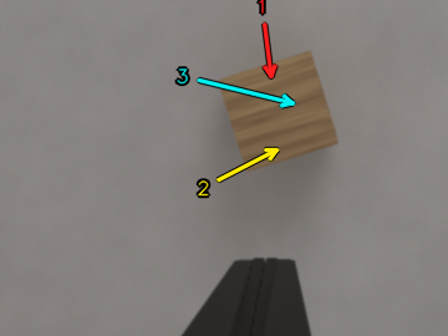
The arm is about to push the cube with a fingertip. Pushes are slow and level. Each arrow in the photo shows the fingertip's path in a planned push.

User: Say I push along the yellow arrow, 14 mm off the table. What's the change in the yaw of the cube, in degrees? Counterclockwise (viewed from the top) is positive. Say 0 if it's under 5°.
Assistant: 16
